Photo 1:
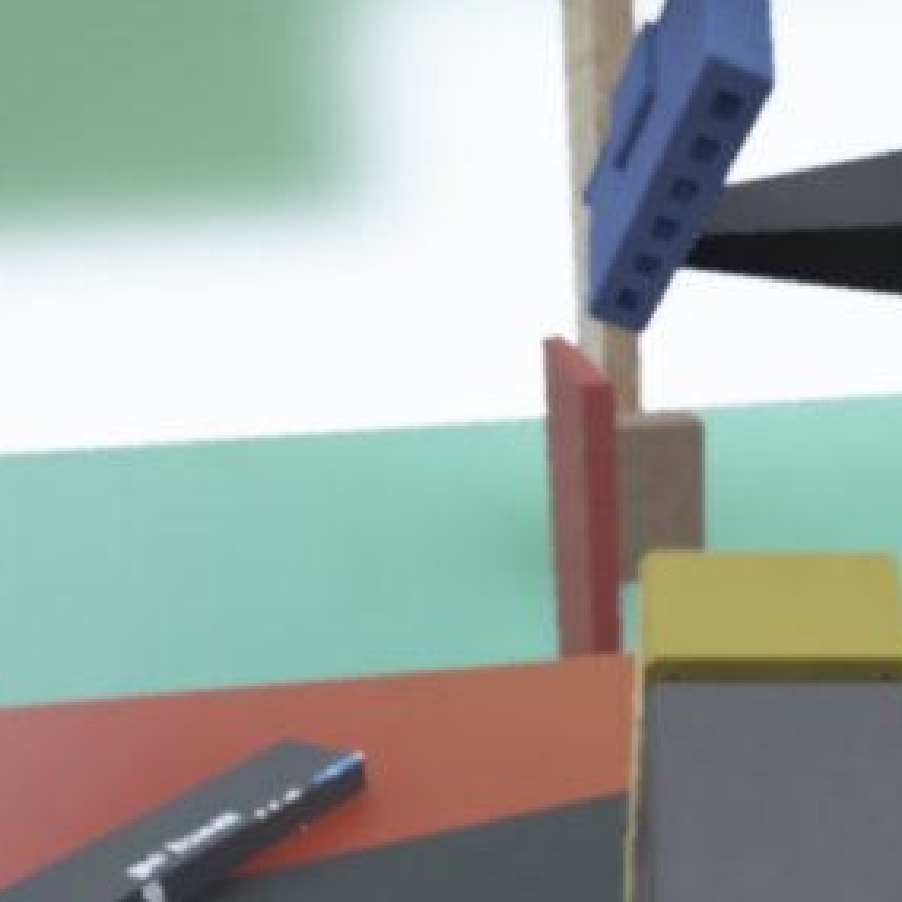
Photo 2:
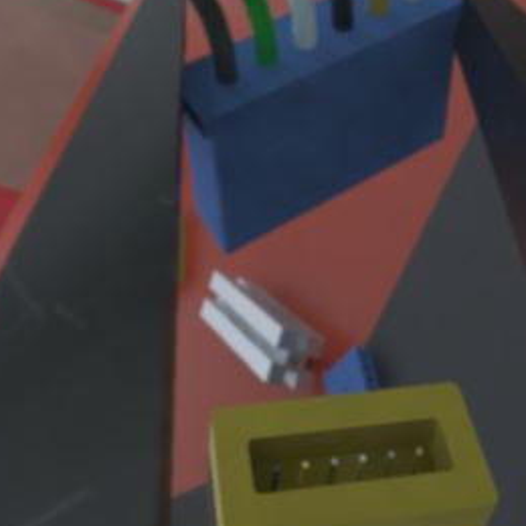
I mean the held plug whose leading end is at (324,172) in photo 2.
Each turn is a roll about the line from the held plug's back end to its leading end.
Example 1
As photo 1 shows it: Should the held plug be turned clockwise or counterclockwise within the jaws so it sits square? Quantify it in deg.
counterclockwise, 28 deg
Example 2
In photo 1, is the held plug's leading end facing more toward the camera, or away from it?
toward
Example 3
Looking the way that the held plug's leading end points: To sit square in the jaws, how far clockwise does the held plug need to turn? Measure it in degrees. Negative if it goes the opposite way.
+28
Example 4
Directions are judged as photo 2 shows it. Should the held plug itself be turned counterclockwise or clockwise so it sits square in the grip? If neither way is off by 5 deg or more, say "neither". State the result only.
clockwise
